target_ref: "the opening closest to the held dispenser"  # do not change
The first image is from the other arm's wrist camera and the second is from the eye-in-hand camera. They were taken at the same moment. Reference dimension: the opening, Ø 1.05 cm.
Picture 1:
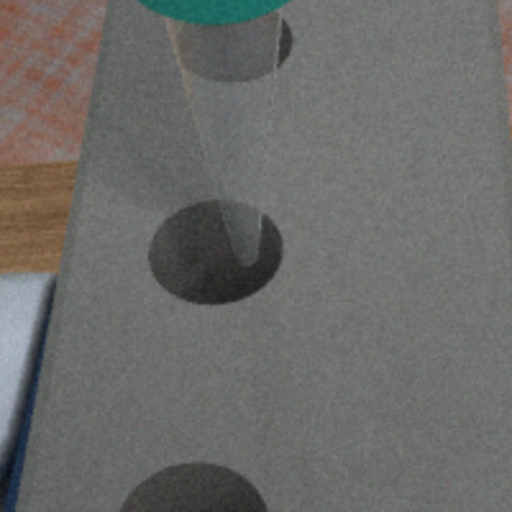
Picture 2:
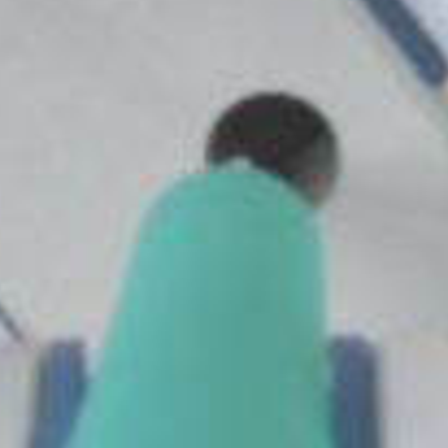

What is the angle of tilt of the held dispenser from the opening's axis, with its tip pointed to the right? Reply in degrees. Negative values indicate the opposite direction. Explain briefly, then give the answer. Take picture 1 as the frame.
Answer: Tip at (246, 257)
20 mm back along its center line: (229, 74)
If it were straight, that would be at (229, 74)
The difference has a component of 0.0 px to the right
At about 14.87 px/mm, that's 0.0 / 14.87 = 0.0 mm
Its rear end leans asin(0.0 / 20) = 0° that way
=> 0

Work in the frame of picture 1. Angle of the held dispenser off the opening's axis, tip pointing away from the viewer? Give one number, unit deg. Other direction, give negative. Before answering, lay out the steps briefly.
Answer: If it were straight, the held dispenser would be seen about 38° from end-on
It's seen about 38° from end-on
Its rear end leans 38 - 38 = 0°
=> 0

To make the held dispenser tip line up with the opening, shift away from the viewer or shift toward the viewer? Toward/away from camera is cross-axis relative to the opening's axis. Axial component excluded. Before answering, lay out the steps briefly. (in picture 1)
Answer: Tip at (246, 257), opening at (216, 250)
Gap along the axis ≈ 0.1 mm
Pushed straight in, it lands at (247, 259)
Its miss has a component of 11.6 px toward the viewer
Scale that way ≈ 10.0 px/mm
Offset = 11.6 / 10.0 = 1.2 mm
=> away
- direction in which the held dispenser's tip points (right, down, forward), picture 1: [0.00, 0.67, 0.74]
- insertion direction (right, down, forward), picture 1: [0.00, 0.67, 0.74]
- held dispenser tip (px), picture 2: (240, 169)
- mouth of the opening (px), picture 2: (272, 158)
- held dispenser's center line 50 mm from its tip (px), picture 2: (217, 339)
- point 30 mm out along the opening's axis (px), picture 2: (266, 245)
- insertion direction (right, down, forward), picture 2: [0.04, -0.16, 0.99]
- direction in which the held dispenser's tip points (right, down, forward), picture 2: [0.04, -0.16, 0.99]
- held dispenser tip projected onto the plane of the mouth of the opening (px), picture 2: (240, 169)

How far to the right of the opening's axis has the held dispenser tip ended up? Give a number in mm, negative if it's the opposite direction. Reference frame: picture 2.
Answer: -2.4

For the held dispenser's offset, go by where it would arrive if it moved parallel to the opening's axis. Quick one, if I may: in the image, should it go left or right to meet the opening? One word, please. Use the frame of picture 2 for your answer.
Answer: right
